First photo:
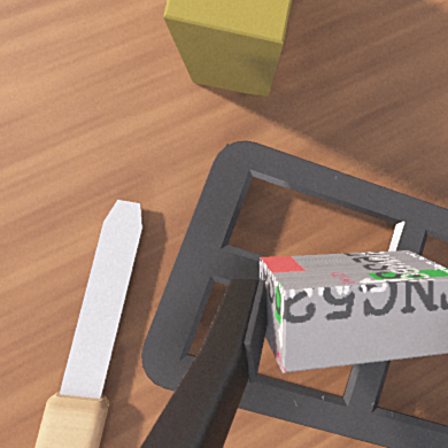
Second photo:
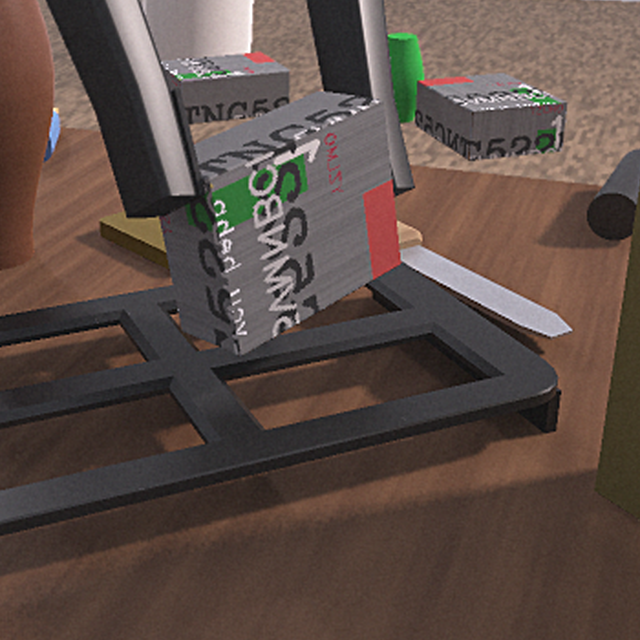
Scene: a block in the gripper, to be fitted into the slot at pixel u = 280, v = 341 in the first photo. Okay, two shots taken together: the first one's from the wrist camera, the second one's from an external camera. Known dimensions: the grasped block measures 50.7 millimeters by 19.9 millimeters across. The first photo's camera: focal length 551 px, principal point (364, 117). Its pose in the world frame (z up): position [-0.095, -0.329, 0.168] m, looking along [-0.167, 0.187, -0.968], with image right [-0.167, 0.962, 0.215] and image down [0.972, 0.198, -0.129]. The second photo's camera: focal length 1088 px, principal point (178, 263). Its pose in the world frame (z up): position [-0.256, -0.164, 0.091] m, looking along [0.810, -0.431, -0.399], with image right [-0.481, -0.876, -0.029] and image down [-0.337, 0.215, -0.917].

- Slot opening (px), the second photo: (284, 305)
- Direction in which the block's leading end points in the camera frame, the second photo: [0.18, 0.90, 0.40]
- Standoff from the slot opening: 14.8 mm
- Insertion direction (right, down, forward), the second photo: [0.03, 0.92, 0.40]
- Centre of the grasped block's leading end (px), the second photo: (294, 298)
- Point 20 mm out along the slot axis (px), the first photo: (284, 358)
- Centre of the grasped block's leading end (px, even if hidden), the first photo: (336, 284)
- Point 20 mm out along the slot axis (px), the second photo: (285, 233)
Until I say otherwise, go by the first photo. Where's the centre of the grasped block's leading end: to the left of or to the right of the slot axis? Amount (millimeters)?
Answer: 17.0 mm right
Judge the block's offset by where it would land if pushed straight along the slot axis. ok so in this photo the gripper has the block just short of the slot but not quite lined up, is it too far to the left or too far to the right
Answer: too far to the right
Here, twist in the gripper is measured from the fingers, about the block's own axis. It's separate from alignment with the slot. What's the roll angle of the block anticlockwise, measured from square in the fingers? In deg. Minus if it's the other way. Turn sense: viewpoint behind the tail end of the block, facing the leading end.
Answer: -1
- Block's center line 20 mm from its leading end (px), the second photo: (282, 218)
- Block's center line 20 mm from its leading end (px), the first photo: (355, 300)
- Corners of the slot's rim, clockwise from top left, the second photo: (166, 305), (357, 269), (404, 305), (200, 346)
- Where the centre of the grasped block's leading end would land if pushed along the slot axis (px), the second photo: (293, 355)
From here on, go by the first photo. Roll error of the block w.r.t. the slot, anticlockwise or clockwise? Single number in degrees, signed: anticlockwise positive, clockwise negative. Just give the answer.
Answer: 19
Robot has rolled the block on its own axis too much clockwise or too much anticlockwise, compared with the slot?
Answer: anticlockwise
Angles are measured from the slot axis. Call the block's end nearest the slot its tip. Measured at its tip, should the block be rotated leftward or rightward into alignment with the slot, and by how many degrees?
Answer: Rightward, 7°
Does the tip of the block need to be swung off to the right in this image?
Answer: Yes.
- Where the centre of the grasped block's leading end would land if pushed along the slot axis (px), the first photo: (329, 277)
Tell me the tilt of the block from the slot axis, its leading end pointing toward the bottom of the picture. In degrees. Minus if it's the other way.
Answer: -5
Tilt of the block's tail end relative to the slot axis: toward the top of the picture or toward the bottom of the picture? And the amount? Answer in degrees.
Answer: 5° down
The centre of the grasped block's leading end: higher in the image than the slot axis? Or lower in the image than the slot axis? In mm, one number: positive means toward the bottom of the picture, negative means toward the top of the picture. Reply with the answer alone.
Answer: -20.8
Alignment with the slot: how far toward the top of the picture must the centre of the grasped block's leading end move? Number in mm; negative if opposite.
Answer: -20.8
